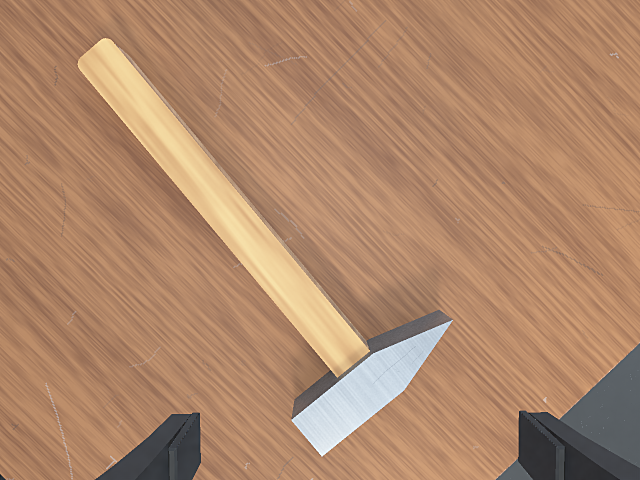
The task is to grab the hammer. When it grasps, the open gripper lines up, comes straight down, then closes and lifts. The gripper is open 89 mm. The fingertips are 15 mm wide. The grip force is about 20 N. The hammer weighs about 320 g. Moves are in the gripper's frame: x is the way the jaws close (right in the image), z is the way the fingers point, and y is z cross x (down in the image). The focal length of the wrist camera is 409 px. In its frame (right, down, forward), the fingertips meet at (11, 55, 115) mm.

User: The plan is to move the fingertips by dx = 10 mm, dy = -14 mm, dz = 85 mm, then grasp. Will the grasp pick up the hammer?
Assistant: No

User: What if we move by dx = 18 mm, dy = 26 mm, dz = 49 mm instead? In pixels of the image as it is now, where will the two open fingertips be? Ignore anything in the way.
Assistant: (282, 435) and (503, 434)

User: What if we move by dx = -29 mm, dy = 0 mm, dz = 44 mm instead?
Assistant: (160, 378) and (388, 376)

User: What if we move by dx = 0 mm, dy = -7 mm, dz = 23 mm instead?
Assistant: (220, 382) and (485, 380)

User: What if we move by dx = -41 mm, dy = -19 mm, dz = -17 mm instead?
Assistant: (6, 397) and (379, 395)

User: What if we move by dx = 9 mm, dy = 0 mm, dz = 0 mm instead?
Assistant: (232, 437) and (549, 435)

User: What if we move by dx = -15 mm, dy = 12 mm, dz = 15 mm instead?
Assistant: (167, 450) and (446, 449)

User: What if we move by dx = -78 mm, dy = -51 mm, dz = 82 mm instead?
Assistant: (85, 243) and (271, 241)
